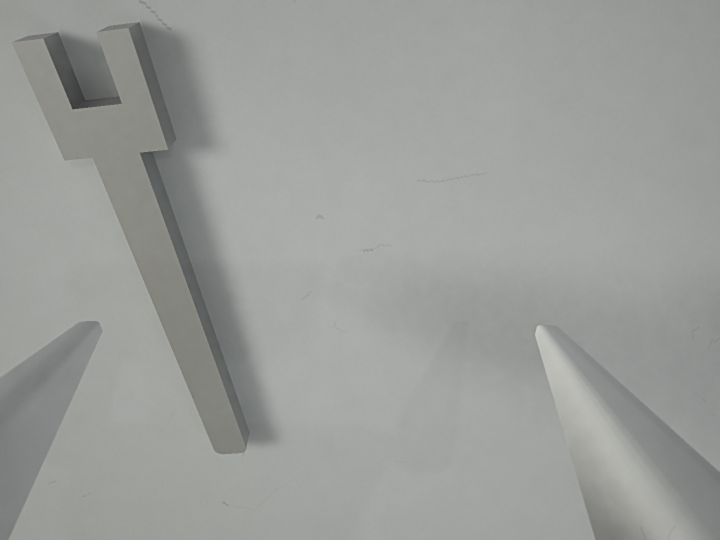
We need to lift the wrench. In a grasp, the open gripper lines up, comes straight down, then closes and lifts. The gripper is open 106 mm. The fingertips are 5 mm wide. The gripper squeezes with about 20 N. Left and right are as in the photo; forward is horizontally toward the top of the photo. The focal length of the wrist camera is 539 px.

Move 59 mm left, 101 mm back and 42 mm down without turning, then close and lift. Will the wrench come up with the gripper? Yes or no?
No

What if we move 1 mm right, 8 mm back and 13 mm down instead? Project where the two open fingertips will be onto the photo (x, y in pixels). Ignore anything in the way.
[132, 316] and [521, 320]

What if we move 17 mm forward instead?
[80, 269] and [549, 273]
